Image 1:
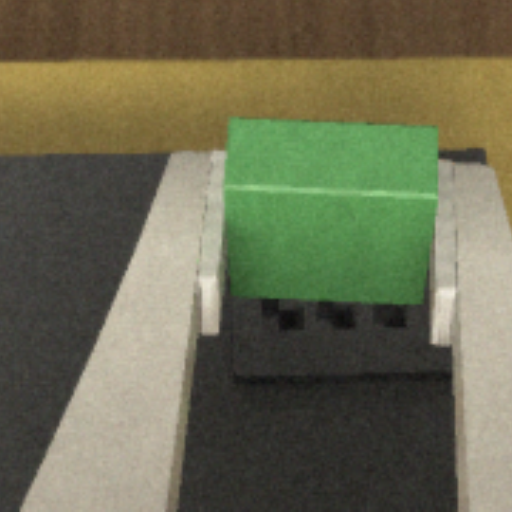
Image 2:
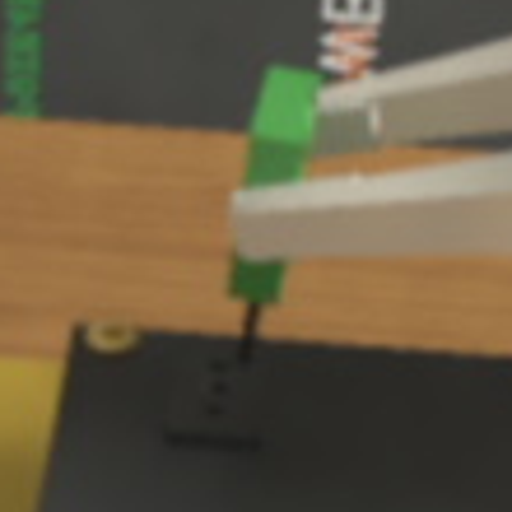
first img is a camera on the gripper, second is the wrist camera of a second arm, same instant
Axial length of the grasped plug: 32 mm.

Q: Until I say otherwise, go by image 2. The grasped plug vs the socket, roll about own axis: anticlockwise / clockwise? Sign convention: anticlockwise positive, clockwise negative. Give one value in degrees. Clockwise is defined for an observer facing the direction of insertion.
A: -6
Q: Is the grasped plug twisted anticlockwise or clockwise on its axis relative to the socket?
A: Clockwise
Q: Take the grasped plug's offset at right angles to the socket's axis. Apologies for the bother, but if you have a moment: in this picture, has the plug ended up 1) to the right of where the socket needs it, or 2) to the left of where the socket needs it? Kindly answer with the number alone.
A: 1
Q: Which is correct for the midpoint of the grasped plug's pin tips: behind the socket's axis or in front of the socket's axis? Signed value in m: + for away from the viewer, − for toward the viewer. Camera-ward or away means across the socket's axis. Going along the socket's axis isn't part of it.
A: -0.0026
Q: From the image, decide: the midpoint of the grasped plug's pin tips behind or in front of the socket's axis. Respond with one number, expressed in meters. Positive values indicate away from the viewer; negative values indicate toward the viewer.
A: -0.0026
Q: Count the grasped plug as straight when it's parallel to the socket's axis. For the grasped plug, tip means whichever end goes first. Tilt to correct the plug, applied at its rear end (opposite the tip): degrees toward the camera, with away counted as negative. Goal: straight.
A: -4°
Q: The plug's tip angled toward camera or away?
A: away
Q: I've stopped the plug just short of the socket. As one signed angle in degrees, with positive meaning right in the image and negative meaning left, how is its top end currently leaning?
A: 3°
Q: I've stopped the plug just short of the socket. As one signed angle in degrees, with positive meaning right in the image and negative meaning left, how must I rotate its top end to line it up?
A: -3°
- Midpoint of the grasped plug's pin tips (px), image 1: (325, 311)
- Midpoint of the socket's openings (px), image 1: (343, 316)
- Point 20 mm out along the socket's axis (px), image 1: (363, 219)
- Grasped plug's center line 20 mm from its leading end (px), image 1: (329, 221)
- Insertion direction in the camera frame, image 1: [-0.07, 0.64, 0.76]
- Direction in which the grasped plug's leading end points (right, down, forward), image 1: [-0.01, 0.60, 0.80]
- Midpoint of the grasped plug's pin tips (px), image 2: (249, 337)
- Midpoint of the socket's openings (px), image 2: (217, 386)
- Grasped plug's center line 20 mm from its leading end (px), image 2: (271, 195)
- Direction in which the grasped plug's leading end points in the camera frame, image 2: [-0.10, 0.82, 0.56]
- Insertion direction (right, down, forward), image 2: [-0.05, 0.87, 0.50]
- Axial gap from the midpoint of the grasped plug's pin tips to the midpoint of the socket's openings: 0.0088 m
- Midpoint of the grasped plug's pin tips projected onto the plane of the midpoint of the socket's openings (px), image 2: (244, 399)
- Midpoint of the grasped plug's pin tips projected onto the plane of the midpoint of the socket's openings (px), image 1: (318, 351)
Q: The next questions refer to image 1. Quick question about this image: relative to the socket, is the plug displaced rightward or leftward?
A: It's displaced leftward.
